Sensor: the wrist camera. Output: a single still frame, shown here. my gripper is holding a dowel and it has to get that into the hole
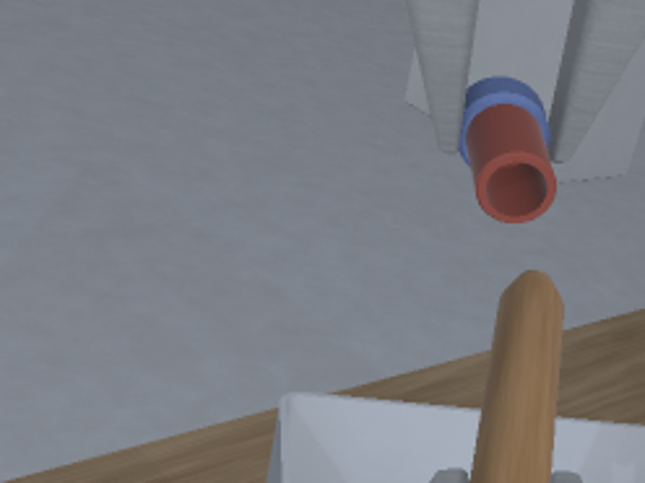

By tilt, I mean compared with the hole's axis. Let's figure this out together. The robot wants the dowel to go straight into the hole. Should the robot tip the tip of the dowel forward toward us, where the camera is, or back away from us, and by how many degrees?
Forward toward us, 4 degrees.
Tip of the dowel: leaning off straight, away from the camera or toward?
Away
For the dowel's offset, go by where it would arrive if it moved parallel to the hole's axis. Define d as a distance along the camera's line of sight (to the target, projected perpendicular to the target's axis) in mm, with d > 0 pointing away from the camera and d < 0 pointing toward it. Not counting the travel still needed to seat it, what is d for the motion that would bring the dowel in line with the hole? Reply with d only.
1.2
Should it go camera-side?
No.
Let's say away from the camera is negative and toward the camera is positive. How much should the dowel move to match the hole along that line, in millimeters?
-1.2 mm
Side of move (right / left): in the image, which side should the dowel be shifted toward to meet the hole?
Right
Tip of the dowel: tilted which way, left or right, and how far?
11° to the right
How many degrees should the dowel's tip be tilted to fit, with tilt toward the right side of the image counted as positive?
-11°
